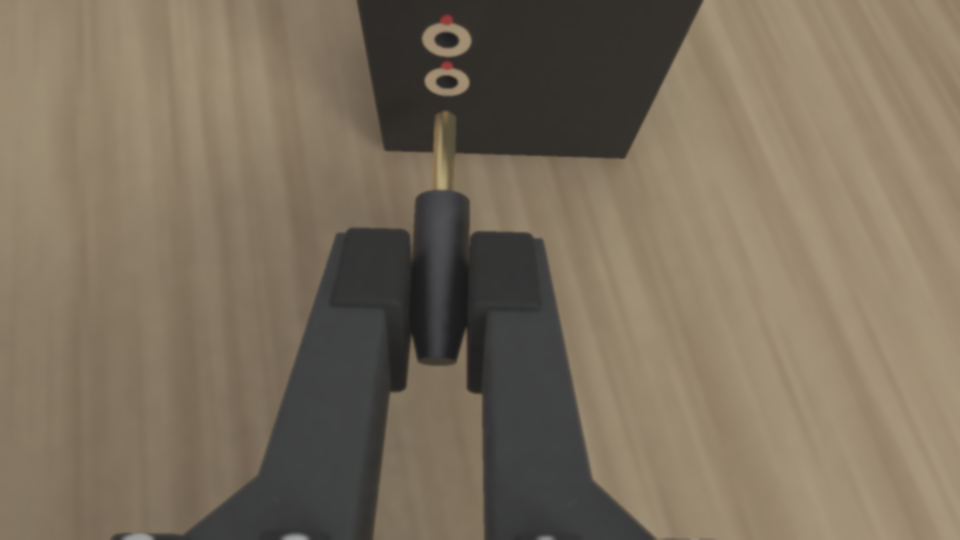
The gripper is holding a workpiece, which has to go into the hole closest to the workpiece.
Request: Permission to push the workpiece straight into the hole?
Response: Yes. It's lined up and straight, so push it straight in.
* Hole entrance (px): (447, 82)
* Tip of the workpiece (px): (445, 115)
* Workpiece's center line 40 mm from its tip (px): (438, 322)
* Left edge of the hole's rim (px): (435, 81)
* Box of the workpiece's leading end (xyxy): [438, 111, 453, 119]
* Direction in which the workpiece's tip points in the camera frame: [0.01, -0.94, 0.35]
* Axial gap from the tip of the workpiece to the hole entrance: 8 mm
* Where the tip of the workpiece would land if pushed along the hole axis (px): (446, 82)
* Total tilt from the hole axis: 0°
